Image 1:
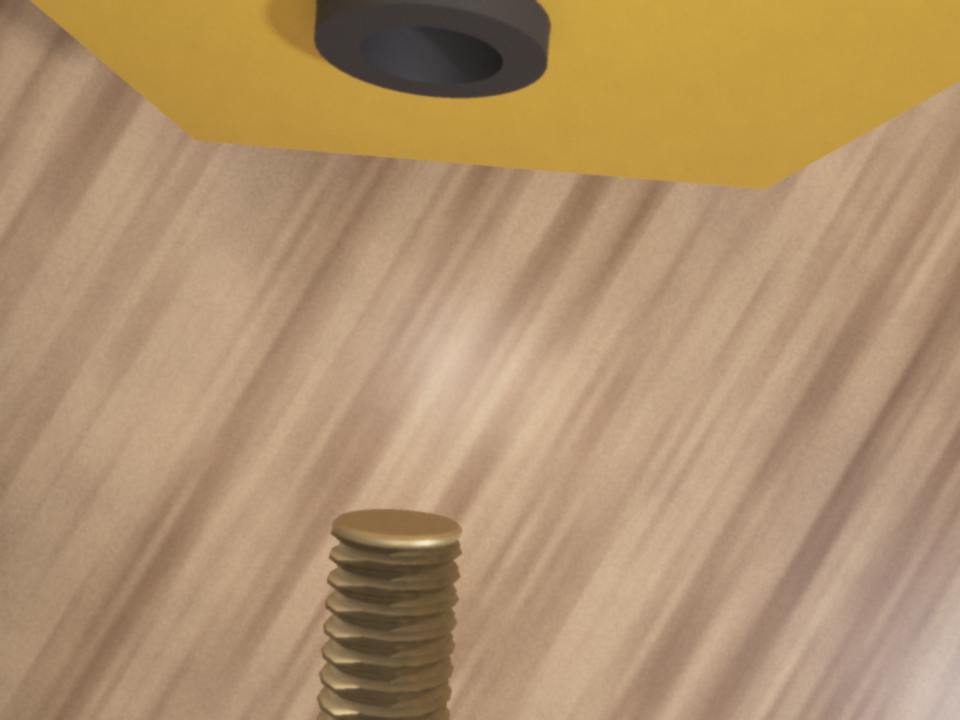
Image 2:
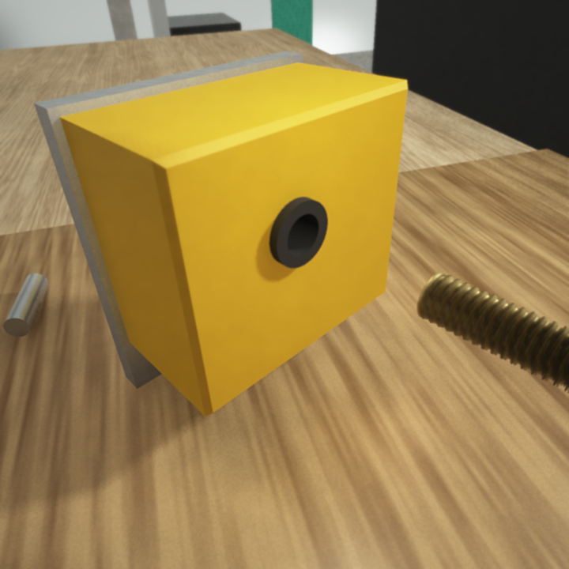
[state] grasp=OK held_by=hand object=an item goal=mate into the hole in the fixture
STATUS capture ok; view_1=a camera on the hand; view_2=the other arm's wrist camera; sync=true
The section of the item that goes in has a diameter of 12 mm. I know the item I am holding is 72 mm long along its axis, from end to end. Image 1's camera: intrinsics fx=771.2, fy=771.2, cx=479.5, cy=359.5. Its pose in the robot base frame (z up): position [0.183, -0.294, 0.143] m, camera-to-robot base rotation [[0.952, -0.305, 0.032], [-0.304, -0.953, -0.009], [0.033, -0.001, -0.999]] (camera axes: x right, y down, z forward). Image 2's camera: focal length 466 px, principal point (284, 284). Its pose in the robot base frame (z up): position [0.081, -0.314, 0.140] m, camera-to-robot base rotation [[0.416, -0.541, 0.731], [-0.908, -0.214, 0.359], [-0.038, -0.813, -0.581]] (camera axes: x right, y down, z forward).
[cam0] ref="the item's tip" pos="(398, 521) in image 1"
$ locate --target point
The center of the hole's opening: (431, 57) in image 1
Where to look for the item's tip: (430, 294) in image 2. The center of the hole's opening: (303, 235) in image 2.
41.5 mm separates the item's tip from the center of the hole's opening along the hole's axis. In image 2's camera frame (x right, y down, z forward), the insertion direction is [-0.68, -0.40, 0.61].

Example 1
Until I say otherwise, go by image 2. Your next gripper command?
It's lined up and straight, so push it straight in.
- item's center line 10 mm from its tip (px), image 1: (389, 633)
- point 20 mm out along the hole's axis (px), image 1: (414, 280)
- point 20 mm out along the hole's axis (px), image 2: (357, 261)
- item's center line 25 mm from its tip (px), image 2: (539, 346)
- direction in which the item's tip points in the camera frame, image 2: [-0.69, -0.40, 0.61]
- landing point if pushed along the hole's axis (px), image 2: (303, 234)
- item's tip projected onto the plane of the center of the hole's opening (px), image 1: (433, 57)
